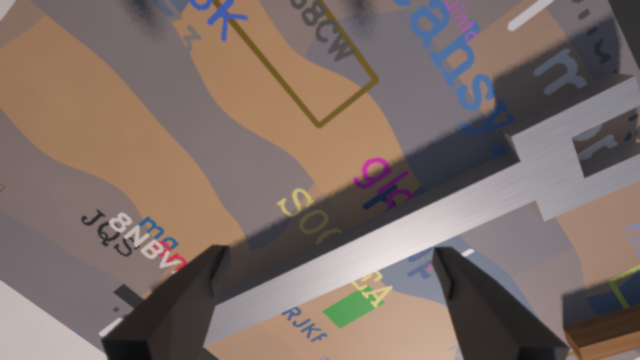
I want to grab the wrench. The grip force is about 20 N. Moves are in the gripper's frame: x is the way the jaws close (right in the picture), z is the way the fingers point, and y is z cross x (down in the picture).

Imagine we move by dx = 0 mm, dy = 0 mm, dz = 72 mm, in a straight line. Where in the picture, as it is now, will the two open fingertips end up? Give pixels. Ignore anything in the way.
(261, 186) and (401, 186)

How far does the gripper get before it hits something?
About 40 mm
